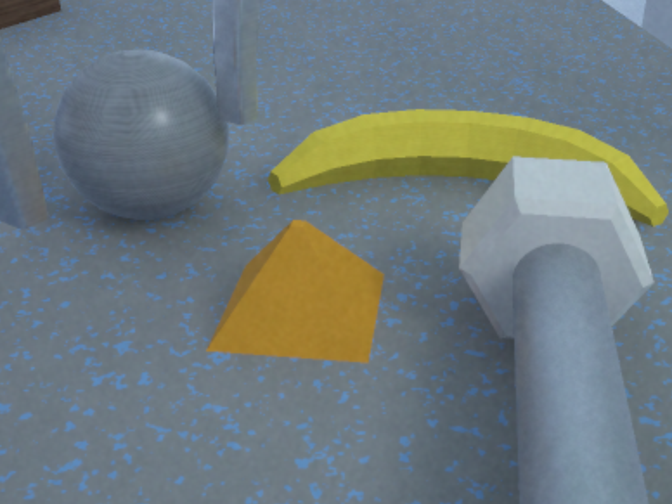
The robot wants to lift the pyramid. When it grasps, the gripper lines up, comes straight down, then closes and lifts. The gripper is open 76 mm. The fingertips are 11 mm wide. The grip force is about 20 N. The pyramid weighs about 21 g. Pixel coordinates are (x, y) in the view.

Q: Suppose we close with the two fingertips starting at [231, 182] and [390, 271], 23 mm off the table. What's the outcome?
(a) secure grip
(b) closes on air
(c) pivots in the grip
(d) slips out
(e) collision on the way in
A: d
